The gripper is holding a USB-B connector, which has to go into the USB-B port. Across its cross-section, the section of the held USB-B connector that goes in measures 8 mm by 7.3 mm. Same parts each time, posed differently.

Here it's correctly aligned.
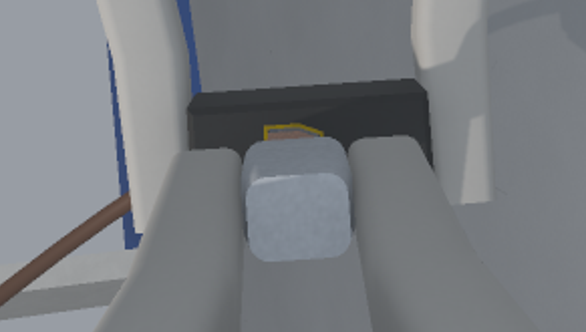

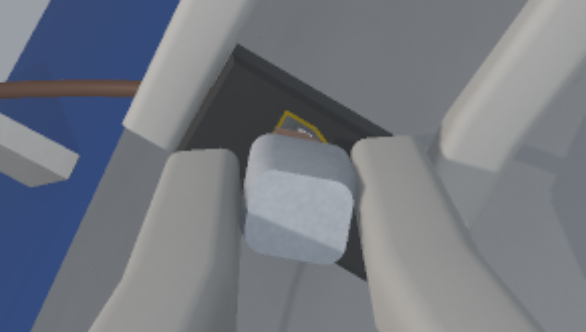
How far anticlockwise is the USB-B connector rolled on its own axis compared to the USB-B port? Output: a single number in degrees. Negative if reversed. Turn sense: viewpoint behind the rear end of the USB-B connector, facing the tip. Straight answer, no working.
20
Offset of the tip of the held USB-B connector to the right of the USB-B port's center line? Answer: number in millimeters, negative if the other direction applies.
-0.1
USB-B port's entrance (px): (295, 152)
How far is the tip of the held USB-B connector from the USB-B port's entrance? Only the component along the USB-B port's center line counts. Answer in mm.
Unclear when looking along the axis: roughly 1 to 17 mm. A look from the side would settle it.

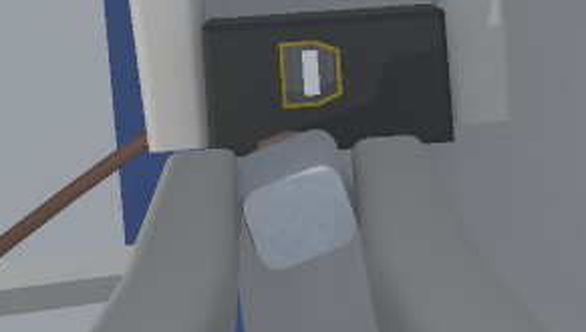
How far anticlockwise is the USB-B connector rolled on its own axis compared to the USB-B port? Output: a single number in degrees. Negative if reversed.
17
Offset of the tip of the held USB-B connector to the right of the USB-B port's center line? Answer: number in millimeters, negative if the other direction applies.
-2.7
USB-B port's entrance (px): (311, 73)
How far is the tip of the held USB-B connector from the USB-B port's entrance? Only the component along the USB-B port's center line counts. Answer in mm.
Unclear when looking along the axis: roughly 0 to 12 mm. A look from the side would settle it.

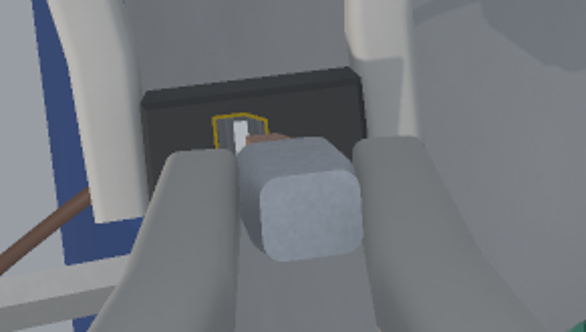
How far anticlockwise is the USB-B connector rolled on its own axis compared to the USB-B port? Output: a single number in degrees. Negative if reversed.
-2
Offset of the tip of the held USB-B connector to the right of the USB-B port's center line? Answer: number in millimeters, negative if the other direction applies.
3.9
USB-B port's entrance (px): (242, 142)
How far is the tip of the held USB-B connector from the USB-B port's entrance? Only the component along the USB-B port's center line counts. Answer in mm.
Unclear when looking along the axis: roughly 10 to 27 mm. A look from the side would settle it.

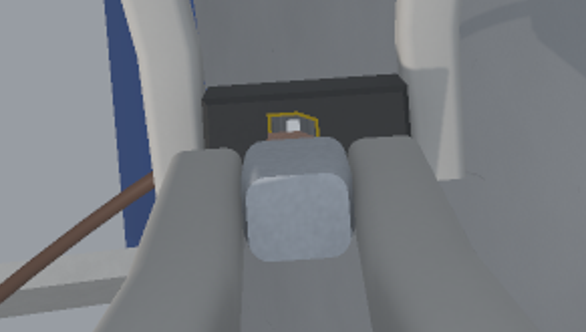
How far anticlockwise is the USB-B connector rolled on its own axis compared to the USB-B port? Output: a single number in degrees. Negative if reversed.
0
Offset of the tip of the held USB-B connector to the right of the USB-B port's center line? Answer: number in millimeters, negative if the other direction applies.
-0.1
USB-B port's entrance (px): (294, 139)
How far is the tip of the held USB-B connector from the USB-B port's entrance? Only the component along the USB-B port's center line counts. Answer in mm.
Unclear when looking along the axis: roughly 22 to 40 mm. A look from the side would settle it.

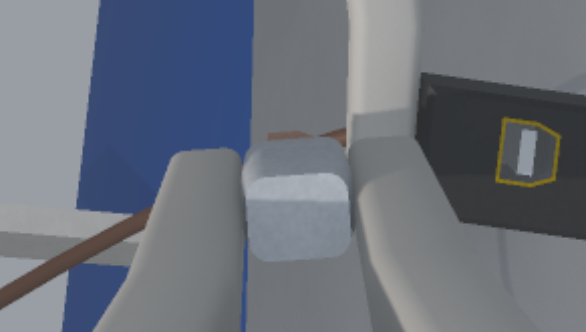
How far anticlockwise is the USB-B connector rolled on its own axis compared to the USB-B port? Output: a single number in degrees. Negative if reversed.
12
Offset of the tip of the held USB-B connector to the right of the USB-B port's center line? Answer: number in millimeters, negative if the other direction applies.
-33.7
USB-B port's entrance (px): (528, 153)
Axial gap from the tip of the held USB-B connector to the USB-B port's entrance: 1.6 mm

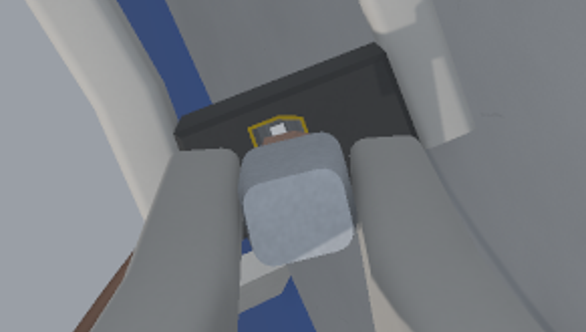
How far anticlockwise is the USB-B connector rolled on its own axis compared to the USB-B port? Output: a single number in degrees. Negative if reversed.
-7
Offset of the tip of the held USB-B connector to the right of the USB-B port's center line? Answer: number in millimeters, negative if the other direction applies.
1.4
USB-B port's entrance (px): (283, 146)
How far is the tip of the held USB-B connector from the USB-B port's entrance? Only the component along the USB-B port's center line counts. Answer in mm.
Unclear when looking along the axis: roughly 7 to 24 mm. A look from the side would settle it.

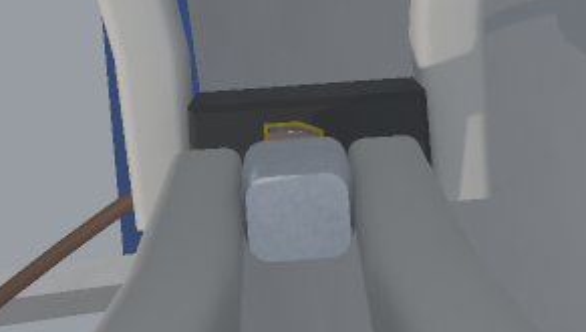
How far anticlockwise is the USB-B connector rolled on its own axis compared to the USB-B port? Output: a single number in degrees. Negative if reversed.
0
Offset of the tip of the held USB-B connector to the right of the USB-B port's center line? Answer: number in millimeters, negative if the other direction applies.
0.0
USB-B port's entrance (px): (295, 154)
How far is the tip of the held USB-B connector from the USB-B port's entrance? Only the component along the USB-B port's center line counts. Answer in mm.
Unclear when looking along the axis: roughly 0 to 15 mm. A look from the side would settle it.
